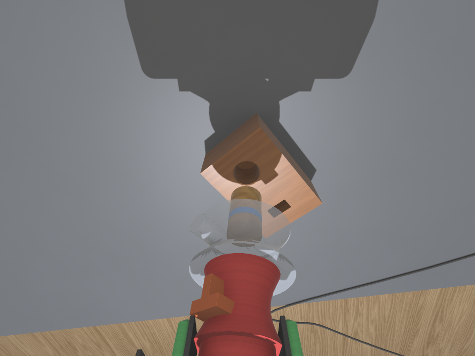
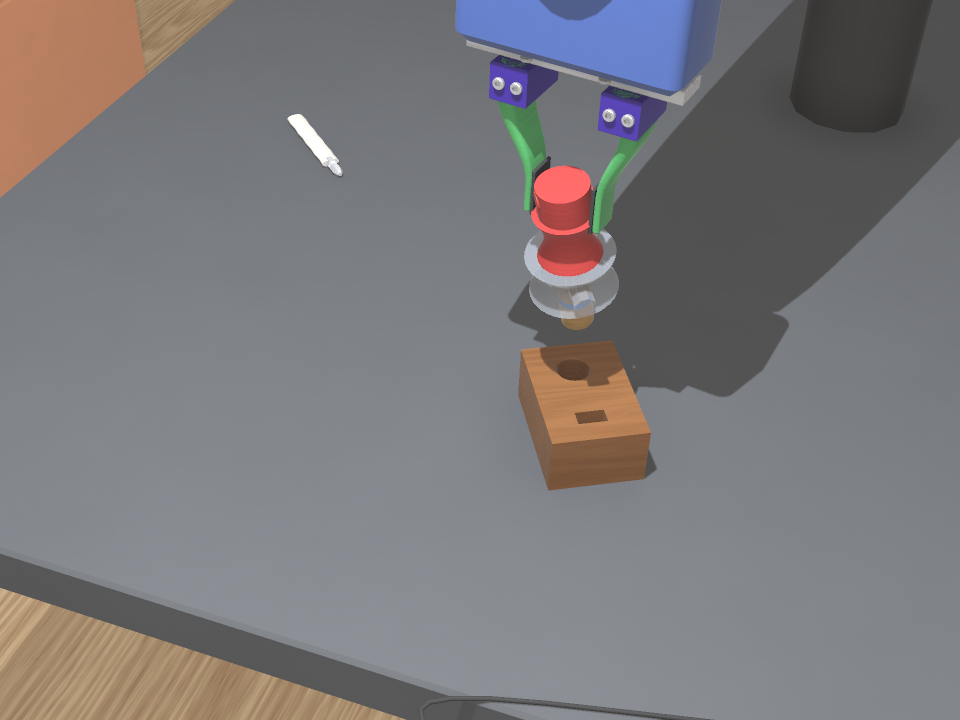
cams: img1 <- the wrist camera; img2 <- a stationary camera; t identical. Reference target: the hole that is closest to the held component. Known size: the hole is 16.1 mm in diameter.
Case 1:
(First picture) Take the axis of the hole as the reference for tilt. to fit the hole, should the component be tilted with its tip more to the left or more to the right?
left
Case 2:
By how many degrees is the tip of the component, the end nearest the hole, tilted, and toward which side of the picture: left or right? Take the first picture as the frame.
5° to the right
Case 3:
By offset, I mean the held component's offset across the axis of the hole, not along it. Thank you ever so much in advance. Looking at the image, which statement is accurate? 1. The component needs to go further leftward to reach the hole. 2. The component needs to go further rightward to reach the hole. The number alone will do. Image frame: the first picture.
2
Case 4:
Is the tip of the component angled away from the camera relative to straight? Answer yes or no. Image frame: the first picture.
no
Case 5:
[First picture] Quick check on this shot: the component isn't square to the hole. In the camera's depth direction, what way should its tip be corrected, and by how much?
Away from the camera, 12°
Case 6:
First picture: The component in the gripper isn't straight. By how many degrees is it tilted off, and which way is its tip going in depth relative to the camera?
12°, tip toward the camera
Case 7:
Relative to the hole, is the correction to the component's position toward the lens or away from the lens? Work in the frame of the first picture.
Away from the lens
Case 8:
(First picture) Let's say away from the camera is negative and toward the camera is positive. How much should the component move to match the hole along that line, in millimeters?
-2.0 mm
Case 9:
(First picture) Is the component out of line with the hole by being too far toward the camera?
Yes
